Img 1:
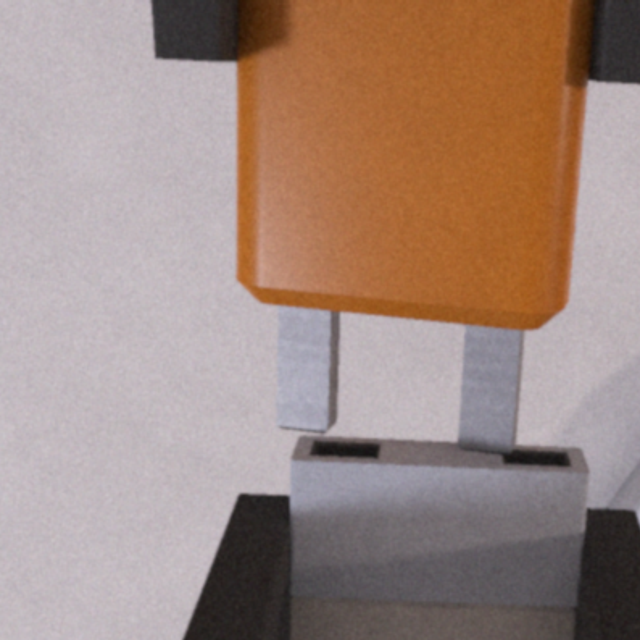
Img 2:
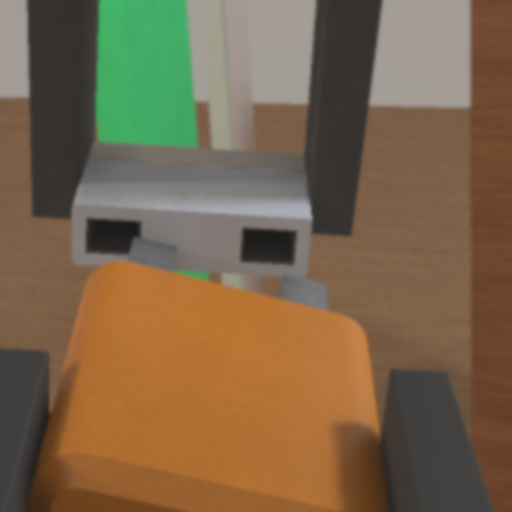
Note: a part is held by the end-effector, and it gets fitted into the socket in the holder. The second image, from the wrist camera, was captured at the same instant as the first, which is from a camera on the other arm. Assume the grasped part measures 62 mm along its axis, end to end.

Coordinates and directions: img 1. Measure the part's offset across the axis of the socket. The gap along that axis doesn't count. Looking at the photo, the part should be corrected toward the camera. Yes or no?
Yes

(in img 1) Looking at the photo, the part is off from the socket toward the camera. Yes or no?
No

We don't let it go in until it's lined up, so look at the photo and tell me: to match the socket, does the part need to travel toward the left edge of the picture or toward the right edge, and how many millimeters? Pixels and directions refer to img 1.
Toward the right edge, 5.4 mm

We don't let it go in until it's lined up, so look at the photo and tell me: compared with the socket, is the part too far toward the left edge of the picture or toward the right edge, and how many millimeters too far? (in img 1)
Toward the left edge, 5.4 mm
